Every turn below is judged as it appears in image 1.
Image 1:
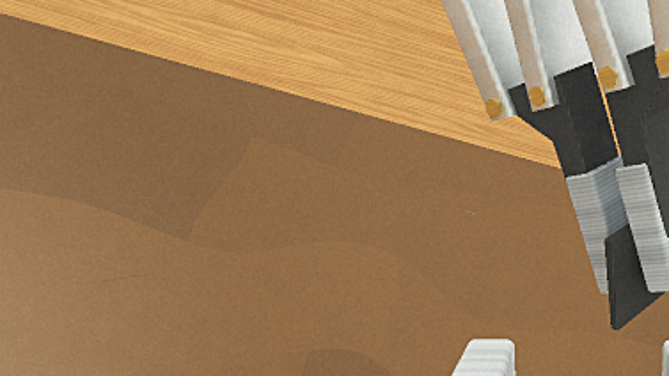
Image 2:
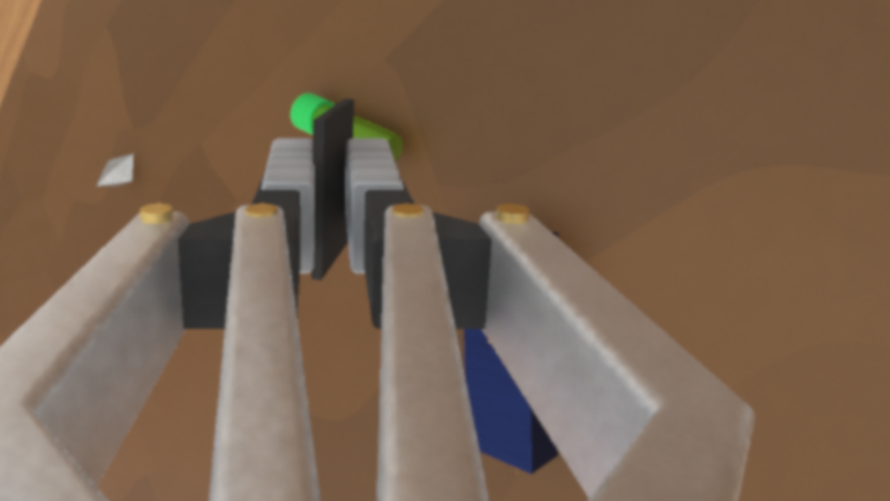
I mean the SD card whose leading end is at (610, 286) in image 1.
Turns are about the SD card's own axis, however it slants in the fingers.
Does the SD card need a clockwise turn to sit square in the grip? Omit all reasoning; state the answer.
no
